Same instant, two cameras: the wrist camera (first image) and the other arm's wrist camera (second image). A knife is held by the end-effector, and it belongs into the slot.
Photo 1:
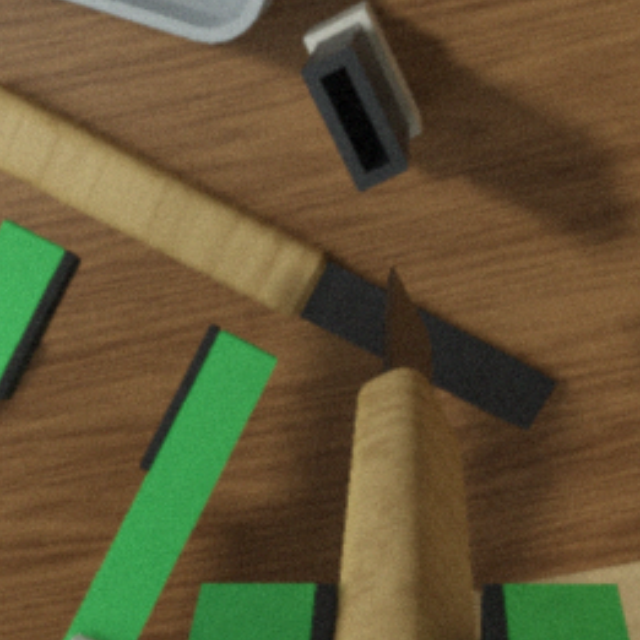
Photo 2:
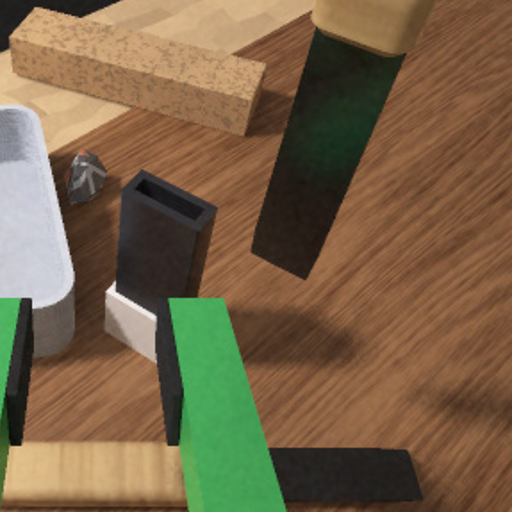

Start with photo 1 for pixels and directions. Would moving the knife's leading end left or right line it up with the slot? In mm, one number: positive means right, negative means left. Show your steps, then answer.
Tip at (409, 300), slot at (355, 120)
Gap along the axis ≈ 2.6 mm
Pushed straight in, it lands at (409, 296)
Its miss has a component of 52.8 px right
Scale that way ≈ 5.78 px/mm
Offset = 52.8 / 5.78 = 9.1 mm
So: -9.1
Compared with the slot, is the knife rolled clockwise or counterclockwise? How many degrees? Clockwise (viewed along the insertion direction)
1° counterclockwise
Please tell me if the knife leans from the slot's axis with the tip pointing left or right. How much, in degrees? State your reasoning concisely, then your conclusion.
Tip at (409, 300)
50 mm back along its center line: (409, 398)
If it were straight, that would be at (409, 398)
The difference has a component of 0.0 px right
At about 7.04 px/mm, that's 0.0 / 7.04 = 0.0 mm
Its back end leans asin(0.0 / 50) = 0° that way
So: 0°
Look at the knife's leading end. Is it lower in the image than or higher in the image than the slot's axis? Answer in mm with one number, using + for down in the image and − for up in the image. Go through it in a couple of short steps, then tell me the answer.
Tip at (409, 300), slot at (355, 120)
Gap along the axis ≈ 2.6 mm
Pushed straight in, it lands at (409, 296)
Its miss has a component of 175.3 px down in the image
Scale that way ≈ 5.73 px/mm
Offset = 175.3 / 5.73 = 30.6 mm
So: +30.6
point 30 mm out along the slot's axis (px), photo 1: (348, 152)
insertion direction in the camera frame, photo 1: [0.00, -0.38, 0.92]
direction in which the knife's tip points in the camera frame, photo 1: [0.00, -0.38, 0.92]
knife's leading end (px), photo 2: (278, 265)
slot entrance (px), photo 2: (168, 199)
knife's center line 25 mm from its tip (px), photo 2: (306, 187)
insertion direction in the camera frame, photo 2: [-0.01, 0.64, 0.77]
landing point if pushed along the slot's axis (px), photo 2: (275, 272)
